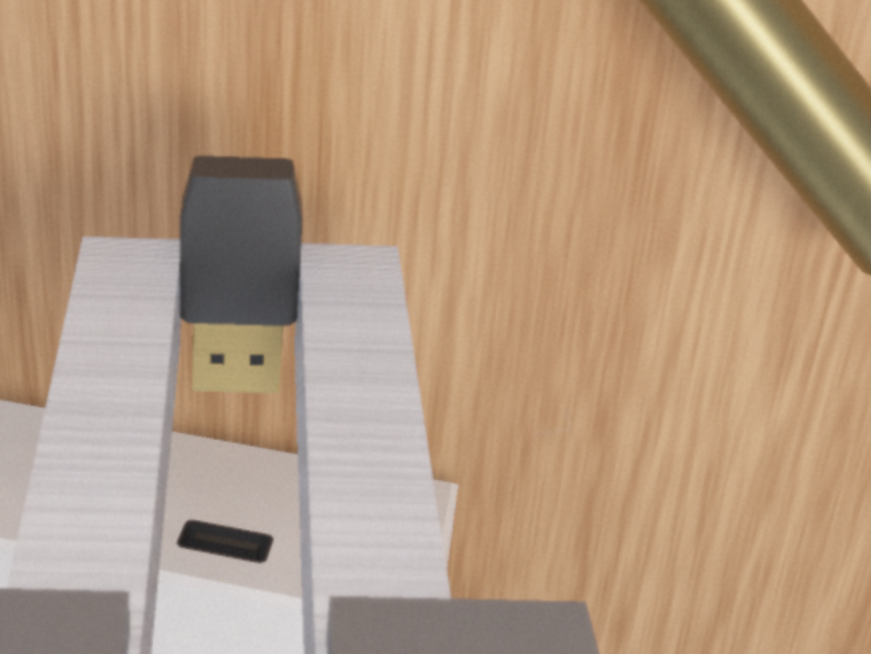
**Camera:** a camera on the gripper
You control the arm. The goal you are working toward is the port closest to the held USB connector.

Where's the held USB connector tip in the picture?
(236, 383)

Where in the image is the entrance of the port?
(225, 541)

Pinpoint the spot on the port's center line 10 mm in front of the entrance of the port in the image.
(226, 489)

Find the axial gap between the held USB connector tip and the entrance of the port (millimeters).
29 mm

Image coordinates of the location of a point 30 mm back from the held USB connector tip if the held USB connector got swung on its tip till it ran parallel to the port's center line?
(242, 193)

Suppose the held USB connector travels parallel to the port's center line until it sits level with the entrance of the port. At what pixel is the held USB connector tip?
(231, 540)

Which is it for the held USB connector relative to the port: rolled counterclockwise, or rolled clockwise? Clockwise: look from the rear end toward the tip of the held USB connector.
counterclockwise

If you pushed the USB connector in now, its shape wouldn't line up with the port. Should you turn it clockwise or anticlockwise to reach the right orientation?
Turn it clockwise.

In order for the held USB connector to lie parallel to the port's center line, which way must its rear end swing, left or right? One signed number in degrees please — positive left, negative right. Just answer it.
0

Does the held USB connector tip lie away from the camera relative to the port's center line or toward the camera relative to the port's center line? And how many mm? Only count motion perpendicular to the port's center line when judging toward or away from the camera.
0 mm

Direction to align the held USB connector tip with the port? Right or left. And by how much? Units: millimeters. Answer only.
left, 1 mm

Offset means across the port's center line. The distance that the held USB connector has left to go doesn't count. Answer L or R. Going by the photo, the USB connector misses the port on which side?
R
